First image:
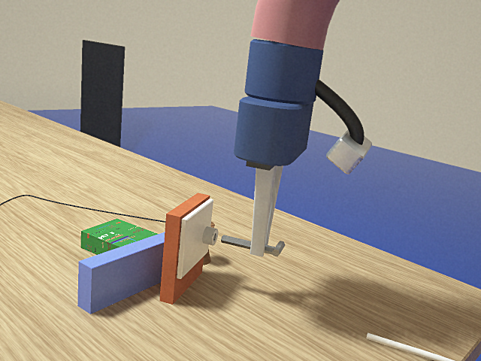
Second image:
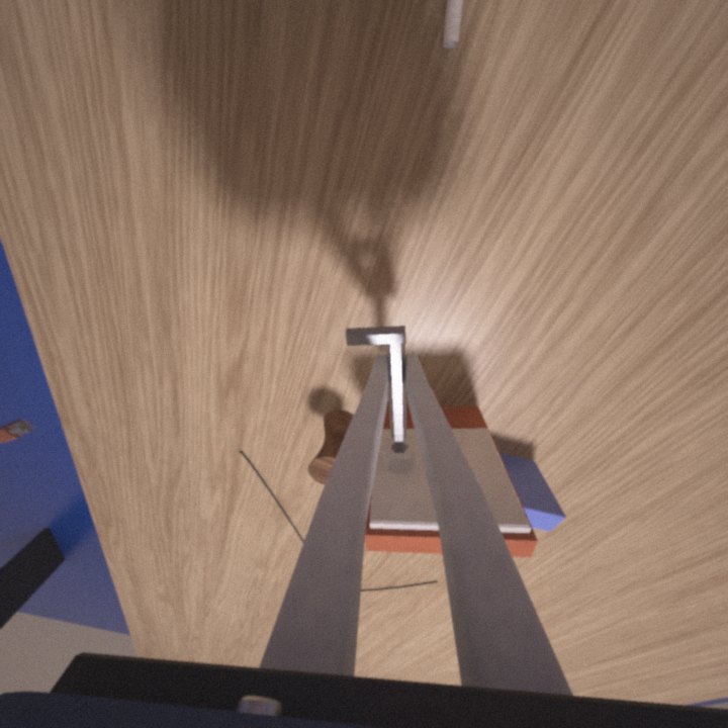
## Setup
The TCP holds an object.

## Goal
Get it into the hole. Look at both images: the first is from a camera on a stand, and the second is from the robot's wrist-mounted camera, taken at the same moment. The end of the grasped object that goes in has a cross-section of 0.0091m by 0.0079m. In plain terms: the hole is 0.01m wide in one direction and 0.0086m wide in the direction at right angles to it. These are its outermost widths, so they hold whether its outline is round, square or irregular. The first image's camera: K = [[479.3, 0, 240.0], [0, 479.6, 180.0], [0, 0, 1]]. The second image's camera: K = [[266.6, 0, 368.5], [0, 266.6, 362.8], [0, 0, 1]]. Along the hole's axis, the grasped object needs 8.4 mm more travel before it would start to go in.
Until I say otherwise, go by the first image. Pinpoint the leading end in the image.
(222, 238)
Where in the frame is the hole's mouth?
(215, 237)
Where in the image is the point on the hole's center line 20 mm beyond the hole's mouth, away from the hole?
(231, 241)
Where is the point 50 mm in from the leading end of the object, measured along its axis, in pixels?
(264, 248)
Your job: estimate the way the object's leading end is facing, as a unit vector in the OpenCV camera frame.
[-0.95, -0.19, 0.26]
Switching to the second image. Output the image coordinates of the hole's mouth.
(398, 446)
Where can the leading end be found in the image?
(398, 436)
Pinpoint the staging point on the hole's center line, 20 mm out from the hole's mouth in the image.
(398, 421)
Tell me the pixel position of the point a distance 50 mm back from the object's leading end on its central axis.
(396, 362)
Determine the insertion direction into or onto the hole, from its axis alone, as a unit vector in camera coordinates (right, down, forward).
[0.08, 0.87, 0.49]
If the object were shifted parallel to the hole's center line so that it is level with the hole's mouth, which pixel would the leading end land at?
(399, 447)
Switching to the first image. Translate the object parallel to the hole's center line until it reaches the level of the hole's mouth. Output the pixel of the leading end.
(215, 236)
